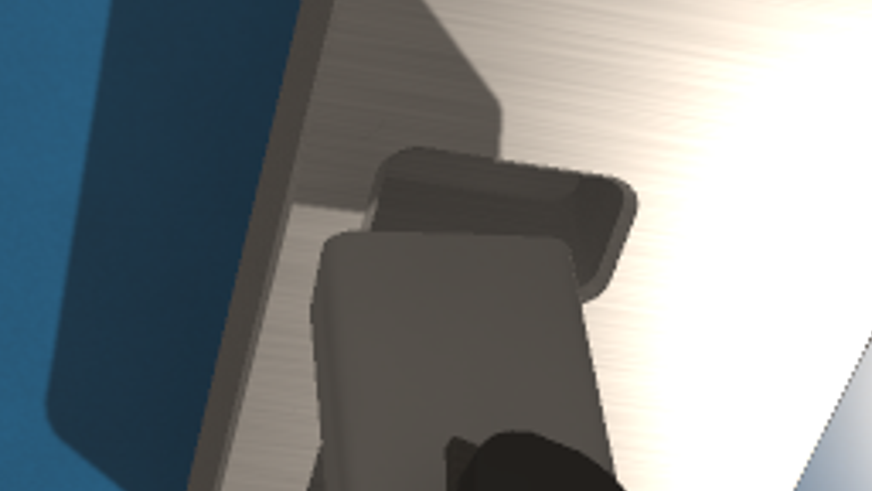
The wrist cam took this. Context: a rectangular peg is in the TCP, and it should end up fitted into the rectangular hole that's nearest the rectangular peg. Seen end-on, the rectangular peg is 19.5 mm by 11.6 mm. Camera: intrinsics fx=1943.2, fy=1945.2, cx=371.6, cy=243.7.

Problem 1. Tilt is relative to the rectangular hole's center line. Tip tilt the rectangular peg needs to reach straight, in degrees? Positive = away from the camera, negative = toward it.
+10.5°
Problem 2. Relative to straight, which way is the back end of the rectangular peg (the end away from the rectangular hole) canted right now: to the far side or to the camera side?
Far side
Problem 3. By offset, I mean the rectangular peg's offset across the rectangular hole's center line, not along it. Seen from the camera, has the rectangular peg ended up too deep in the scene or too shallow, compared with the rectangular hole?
Too shallow
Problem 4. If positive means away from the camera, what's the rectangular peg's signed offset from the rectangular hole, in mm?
-1.4 mm
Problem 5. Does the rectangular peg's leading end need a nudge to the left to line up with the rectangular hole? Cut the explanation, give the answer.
No
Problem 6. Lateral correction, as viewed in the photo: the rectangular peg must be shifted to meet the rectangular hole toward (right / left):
Right
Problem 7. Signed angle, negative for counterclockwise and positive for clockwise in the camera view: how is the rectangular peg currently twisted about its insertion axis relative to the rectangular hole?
-4.7°
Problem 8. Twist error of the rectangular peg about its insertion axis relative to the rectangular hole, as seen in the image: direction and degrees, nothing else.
counterclockwise 4.7°
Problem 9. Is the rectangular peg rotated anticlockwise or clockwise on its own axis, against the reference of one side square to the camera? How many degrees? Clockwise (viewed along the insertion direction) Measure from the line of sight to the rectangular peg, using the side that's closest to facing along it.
Clockwise, 15.5°
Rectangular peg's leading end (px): (438, 282)
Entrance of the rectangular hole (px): (496, 229)
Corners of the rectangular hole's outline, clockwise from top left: (394, 153), (633, 189), (591, 300), (361, 268)
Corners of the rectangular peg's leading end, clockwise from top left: (325, 229), (576, 237), (543, 331), (306, 325)
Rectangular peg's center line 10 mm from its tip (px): (453, 385)
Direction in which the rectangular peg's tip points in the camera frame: [-0.09, -0.76, 0.65]
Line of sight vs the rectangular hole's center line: 39.1°
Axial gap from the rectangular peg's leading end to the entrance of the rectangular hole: 0.0072 m
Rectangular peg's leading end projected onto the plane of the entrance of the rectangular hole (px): (432, 225)
